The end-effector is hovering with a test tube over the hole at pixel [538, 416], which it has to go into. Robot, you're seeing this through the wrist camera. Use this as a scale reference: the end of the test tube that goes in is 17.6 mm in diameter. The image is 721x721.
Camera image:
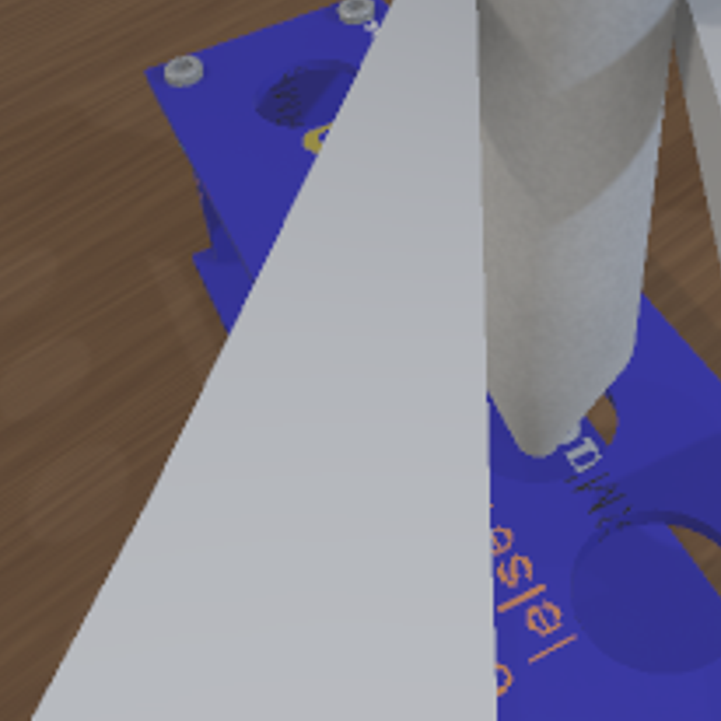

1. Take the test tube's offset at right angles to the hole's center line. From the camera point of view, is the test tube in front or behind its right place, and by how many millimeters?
In front, 12 mm

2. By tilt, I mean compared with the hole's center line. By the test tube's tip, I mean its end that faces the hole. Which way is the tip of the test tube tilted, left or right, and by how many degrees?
Left, 8.2 degrees

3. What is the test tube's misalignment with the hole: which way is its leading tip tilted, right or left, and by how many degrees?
Left, 8.2 degrees

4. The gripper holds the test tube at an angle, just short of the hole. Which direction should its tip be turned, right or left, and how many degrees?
Right, 8.2 degrees
